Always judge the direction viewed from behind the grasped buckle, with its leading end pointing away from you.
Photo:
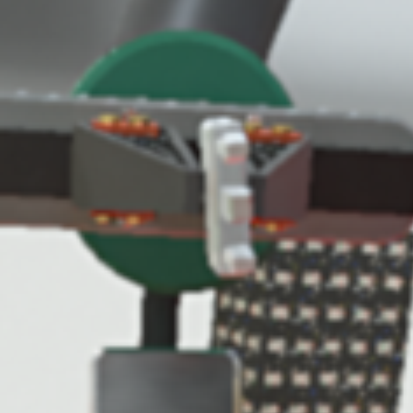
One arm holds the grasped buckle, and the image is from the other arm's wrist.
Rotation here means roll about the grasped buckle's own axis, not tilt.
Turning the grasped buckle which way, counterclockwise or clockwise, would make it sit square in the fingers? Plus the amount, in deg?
7° counterclockwise
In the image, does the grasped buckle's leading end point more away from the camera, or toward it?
Toward
